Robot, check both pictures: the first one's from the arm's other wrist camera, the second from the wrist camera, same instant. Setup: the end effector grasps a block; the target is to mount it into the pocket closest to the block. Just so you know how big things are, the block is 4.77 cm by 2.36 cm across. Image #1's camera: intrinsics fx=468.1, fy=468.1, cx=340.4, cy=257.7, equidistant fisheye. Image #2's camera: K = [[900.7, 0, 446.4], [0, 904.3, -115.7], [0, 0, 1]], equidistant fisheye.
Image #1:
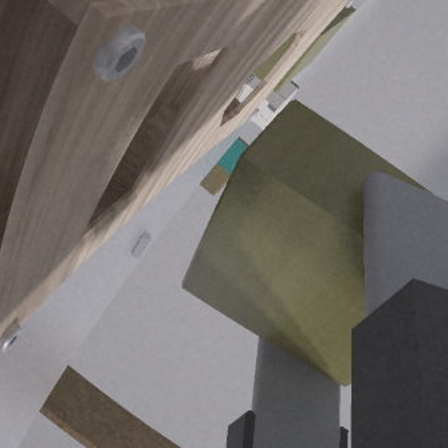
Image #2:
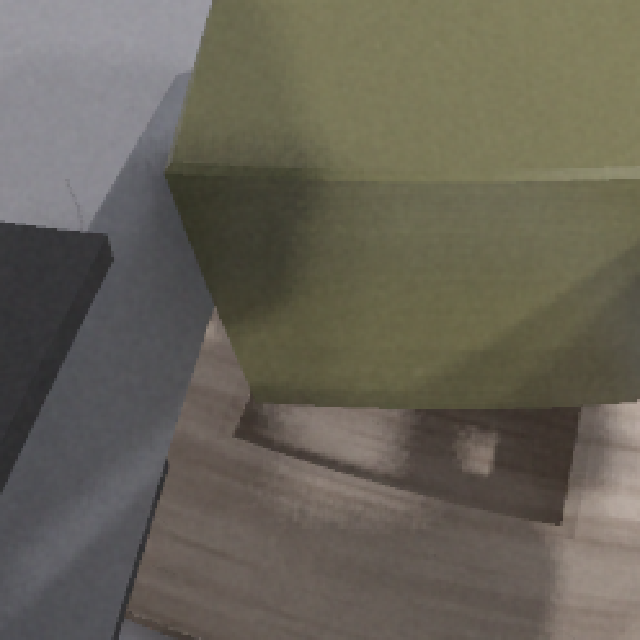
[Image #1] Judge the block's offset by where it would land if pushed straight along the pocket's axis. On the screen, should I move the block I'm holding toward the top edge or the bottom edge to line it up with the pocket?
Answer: bottom
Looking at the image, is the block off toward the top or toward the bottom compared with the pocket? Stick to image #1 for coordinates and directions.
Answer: It's off toward the top of the image.
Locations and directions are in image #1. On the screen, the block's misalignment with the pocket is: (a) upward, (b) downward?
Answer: (a) upward
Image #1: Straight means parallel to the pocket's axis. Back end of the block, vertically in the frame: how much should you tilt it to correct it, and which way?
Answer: 7°, down
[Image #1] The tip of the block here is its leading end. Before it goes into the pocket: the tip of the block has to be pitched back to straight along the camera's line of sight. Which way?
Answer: Toward the lens
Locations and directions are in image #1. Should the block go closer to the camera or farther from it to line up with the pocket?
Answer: Closer
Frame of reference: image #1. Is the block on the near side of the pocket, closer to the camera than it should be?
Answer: No
